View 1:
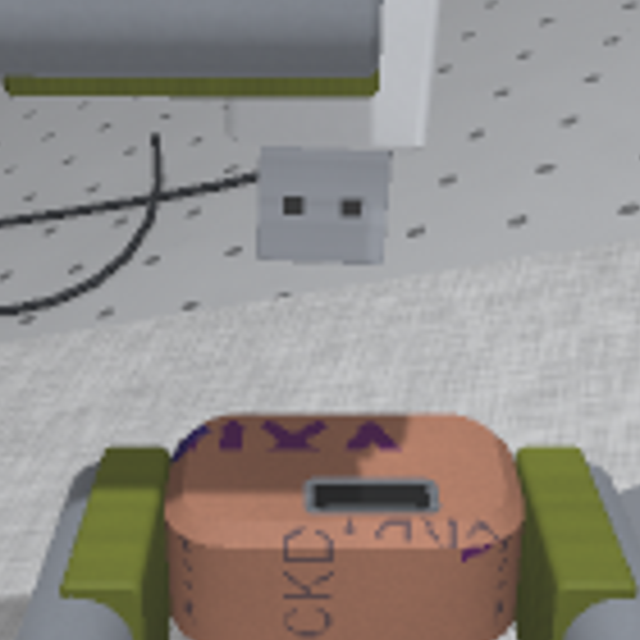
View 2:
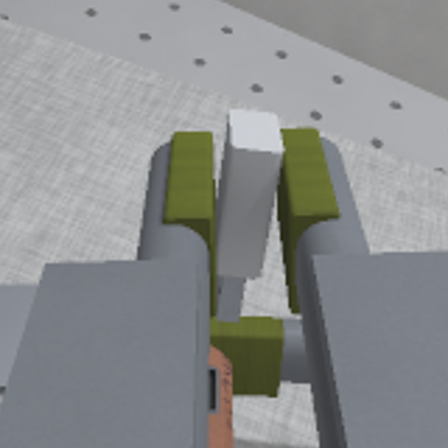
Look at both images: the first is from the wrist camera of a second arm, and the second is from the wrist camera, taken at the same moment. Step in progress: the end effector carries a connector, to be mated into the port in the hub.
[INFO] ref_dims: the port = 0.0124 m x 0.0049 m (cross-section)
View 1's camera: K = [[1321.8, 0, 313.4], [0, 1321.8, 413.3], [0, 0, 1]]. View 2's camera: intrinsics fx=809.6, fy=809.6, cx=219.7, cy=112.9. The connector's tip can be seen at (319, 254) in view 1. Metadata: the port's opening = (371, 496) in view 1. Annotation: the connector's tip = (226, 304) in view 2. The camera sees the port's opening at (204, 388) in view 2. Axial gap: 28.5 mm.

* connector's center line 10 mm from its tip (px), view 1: (325, 154)
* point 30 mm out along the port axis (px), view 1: (377, 235)
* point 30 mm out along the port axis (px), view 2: (222, 280)
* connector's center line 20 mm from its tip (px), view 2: (240, 217)
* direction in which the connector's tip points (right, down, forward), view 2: [-0.13, 0.91, 0.38]
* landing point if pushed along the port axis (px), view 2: (209, 408)
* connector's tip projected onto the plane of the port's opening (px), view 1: (318, 502)
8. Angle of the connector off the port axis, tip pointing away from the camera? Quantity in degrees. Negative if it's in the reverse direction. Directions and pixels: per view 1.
0
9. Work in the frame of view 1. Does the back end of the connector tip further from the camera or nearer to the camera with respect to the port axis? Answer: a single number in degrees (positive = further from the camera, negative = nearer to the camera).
0
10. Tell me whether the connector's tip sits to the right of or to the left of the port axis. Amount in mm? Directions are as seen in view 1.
5.6 mm left
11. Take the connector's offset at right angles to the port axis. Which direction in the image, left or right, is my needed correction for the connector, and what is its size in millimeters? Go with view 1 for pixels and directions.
Right, 5.6 mm
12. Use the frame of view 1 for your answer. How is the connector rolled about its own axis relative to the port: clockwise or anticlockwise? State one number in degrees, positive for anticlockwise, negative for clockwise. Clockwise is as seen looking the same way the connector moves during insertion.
0
